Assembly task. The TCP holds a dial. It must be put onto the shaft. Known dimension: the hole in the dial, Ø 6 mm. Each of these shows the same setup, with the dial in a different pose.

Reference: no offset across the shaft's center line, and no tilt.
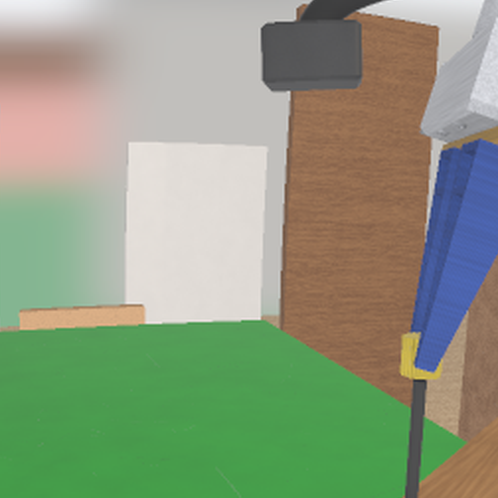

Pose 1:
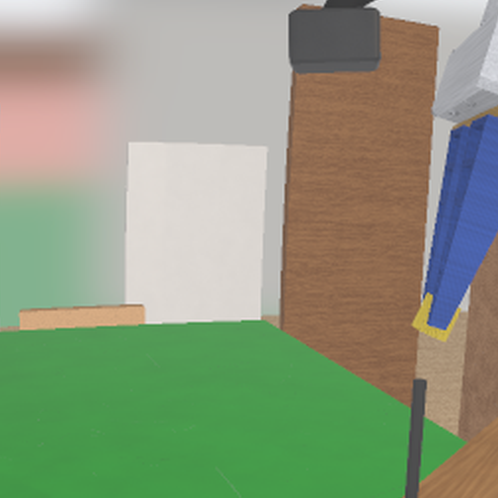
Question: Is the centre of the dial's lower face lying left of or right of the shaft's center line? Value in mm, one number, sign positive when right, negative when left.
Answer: 2.2
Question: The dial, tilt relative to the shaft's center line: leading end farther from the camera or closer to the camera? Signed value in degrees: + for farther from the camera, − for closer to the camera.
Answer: -4.7
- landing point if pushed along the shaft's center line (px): [426, 366]
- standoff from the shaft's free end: 14.8 mm

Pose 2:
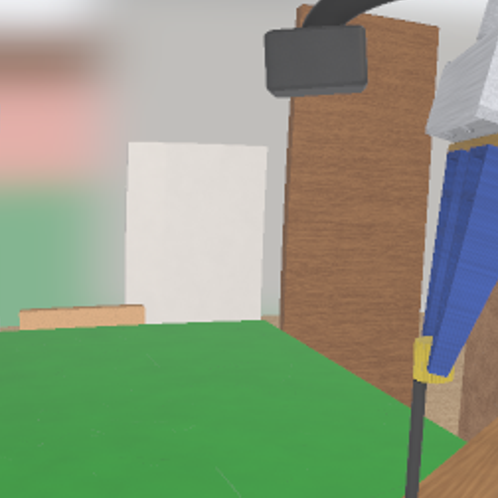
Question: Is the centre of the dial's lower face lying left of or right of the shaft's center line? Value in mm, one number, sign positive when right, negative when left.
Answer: 5.3
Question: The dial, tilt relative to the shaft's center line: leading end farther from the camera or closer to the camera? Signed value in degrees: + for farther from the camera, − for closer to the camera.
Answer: 1.5
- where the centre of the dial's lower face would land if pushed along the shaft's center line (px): [433, 381]
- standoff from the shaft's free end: 1.2 mm

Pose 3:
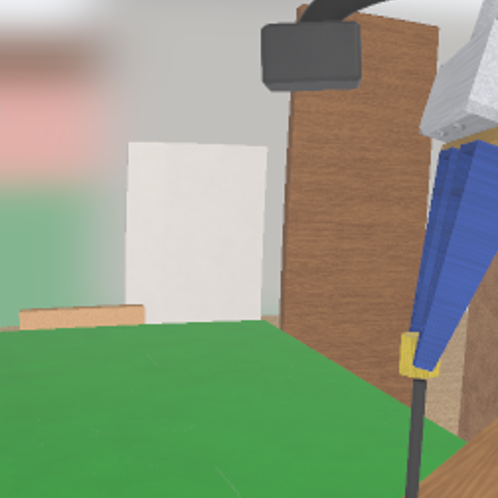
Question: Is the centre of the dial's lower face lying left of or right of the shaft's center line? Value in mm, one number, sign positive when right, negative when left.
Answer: -0.5
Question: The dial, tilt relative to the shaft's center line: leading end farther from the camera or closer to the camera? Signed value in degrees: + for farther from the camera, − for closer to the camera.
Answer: -0.7
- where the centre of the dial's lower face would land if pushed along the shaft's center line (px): [418, 379]
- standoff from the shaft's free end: 2.4 mm

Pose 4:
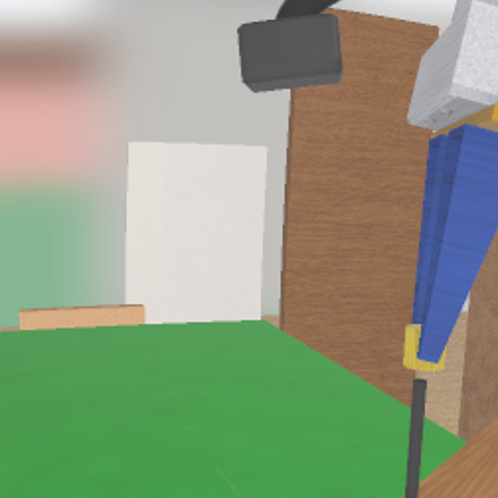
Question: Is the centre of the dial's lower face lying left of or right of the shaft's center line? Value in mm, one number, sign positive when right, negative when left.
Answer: 1.1
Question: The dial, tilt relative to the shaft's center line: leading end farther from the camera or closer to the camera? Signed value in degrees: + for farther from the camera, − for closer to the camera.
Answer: 0.0
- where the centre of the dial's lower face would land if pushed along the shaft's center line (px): [422, 382]
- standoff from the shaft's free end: 6.5 mm

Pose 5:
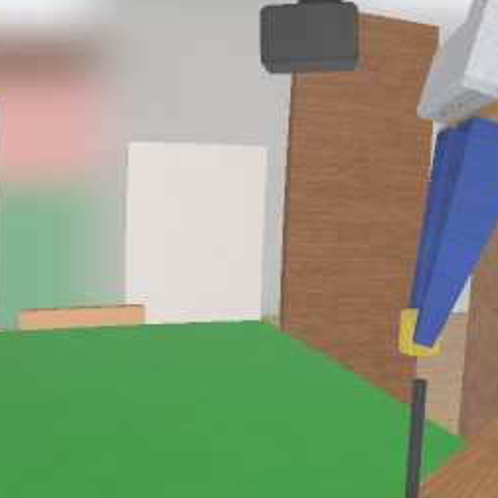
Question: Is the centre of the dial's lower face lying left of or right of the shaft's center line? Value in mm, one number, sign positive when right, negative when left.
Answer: -1.2
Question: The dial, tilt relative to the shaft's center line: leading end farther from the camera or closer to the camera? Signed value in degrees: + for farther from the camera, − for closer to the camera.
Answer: 4.0
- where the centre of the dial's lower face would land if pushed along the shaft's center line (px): [417, 376]
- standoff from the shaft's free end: 11.1 mm

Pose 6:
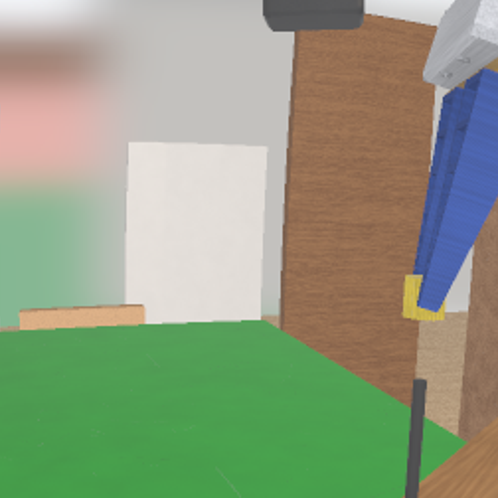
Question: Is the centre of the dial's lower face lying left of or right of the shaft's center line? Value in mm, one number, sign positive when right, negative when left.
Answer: -0.5
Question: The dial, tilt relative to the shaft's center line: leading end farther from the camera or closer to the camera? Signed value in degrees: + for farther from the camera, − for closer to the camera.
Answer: 0.0
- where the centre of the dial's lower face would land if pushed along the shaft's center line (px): [418, 382]
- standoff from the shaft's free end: 26.7 mm
